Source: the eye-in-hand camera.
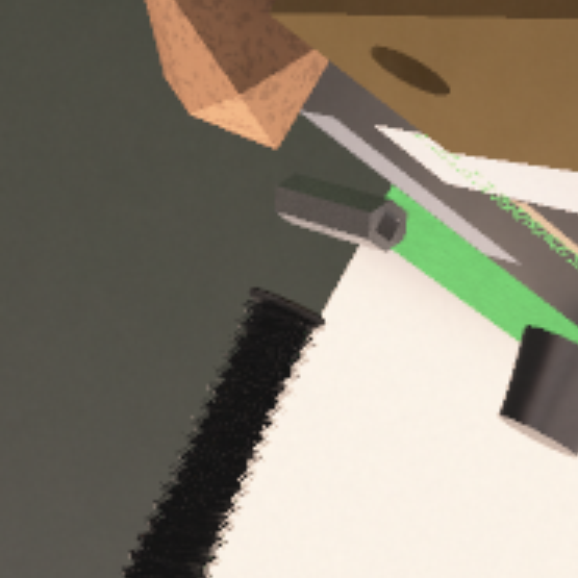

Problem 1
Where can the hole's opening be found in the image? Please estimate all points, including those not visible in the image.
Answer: [409, 71]
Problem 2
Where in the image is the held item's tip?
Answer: [289, 303]
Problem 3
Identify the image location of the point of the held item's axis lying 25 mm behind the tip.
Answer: [174, 556]
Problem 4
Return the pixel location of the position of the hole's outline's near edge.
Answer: [415, 59]
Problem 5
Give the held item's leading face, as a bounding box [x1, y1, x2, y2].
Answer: [251, 285, 327, 320]
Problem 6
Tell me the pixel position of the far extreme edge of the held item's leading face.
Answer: [287, 306]
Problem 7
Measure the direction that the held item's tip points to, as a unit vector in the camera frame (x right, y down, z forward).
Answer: [0.40, -0.90, 0.15]
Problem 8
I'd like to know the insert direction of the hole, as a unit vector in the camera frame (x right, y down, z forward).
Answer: [0.47, -0.86, 0.18]
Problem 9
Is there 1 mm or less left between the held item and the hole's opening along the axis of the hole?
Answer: no
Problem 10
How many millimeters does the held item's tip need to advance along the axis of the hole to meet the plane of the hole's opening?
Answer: 24 mm
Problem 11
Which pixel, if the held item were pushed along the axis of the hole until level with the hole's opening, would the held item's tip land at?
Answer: [411, 82]
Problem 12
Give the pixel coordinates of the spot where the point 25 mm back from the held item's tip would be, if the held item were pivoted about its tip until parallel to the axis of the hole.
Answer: [154, 547]
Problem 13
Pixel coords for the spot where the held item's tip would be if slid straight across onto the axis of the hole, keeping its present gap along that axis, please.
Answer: [284, 296]
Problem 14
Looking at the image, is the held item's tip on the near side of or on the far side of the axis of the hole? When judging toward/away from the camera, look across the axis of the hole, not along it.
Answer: far side
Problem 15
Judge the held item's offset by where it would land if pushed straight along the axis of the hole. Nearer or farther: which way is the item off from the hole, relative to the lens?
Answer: Farther
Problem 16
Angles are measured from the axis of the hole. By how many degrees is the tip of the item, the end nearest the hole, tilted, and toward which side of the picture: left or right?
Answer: 5° to the left
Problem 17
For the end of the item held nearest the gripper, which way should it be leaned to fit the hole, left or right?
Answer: left
